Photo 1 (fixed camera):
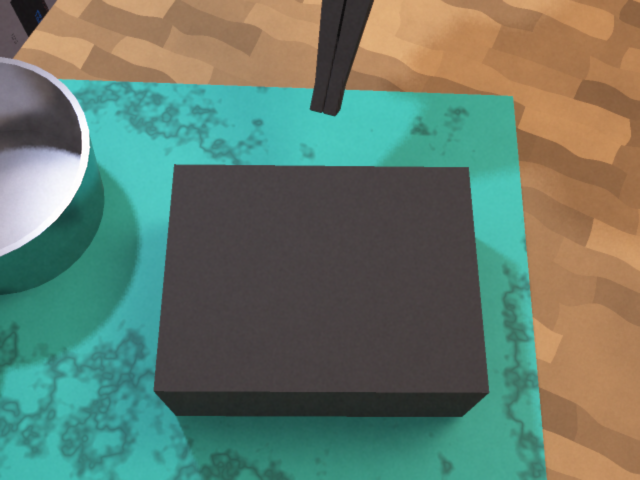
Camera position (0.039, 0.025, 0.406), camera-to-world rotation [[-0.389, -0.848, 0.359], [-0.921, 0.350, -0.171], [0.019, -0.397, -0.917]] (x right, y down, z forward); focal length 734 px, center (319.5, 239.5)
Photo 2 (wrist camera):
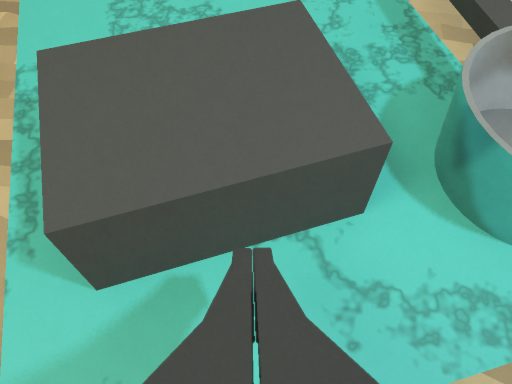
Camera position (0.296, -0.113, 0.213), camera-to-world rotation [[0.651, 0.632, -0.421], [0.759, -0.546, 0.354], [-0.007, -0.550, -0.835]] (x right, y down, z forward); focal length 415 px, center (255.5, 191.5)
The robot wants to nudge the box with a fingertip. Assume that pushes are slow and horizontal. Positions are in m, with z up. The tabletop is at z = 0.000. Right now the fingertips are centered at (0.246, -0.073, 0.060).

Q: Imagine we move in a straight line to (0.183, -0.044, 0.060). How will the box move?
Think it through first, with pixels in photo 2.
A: The push goes from (252, 268) to (214, 139).
In photo 2, it goes mostly up.
The center of mass is at (205, 134). Projected to the push's height, it's at (199, 99).
The push's line passes through the center of mass.
Pushing up, through the center of mass, slides it with almost no turn.
Answer: It slides along with almost no turn.
